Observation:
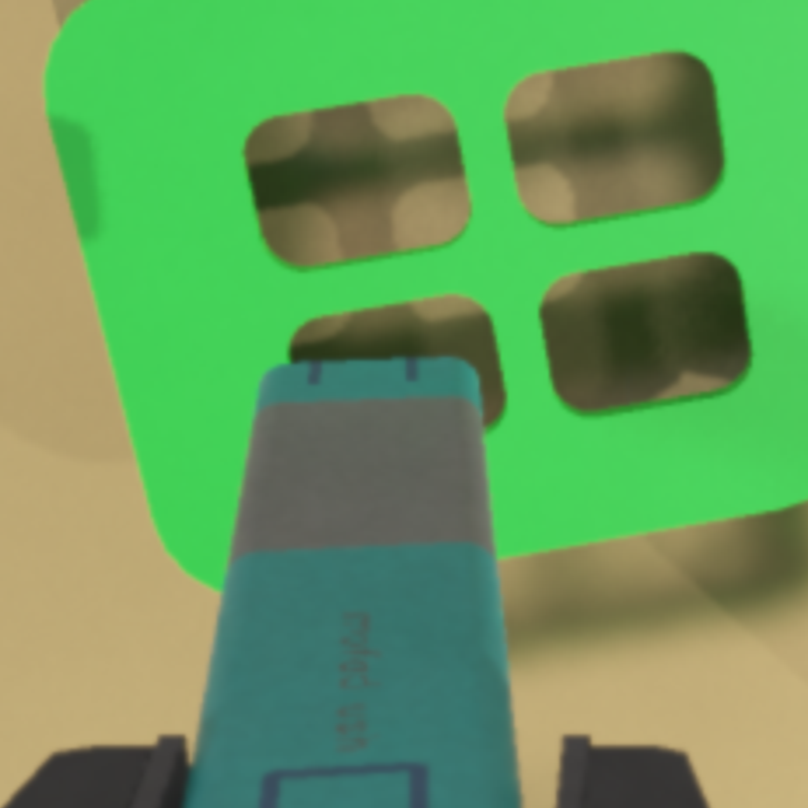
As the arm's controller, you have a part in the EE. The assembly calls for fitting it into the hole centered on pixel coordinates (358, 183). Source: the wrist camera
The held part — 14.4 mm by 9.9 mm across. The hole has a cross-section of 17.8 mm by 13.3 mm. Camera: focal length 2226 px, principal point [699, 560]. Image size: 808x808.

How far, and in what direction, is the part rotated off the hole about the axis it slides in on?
8 degrees clockwise
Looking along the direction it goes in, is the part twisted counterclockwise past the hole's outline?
No.
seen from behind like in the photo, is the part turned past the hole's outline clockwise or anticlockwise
clockwise
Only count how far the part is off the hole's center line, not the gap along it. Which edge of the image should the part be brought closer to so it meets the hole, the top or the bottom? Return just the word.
top
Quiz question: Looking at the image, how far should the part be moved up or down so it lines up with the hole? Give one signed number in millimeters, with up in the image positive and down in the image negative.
+6.3 mm
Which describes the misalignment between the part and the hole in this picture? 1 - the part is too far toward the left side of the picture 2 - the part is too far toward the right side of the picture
2
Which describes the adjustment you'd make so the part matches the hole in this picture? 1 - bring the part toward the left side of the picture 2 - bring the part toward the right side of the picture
1
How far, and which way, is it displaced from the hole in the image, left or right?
1.2 mm right
